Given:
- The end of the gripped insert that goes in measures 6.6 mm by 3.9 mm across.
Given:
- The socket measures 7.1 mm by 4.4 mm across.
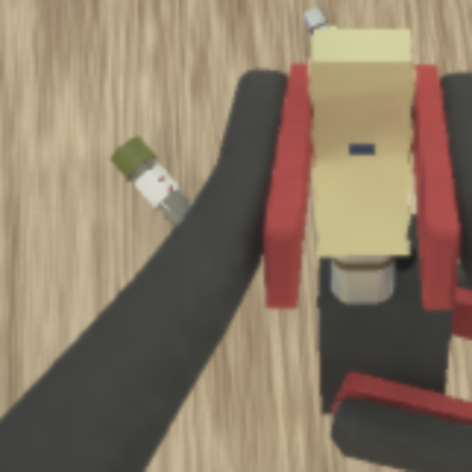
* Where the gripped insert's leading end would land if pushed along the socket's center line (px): [363, 292]
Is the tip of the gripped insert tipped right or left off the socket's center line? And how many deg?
Right, 1°
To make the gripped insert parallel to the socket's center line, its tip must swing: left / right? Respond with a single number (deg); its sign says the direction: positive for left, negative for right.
1
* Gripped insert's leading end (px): [363, 289]
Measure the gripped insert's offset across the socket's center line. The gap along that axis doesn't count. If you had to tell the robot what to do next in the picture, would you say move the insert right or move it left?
I'd say move it right.
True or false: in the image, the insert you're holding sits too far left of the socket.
True
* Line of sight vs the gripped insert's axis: 36°
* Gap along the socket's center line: 0.7 mm
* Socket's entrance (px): [385, 255]
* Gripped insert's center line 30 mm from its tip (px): [361, 89]
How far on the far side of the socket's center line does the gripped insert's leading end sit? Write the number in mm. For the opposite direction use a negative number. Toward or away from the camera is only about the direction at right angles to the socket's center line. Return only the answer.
-5.1
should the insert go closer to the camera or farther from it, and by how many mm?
farther from the camera, 5.1 mm
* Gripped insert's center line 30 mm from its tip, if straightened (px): [365, 89]
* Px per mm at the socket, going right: 8.8
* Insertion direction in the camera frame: [-0.03, 0.76, 0.65]
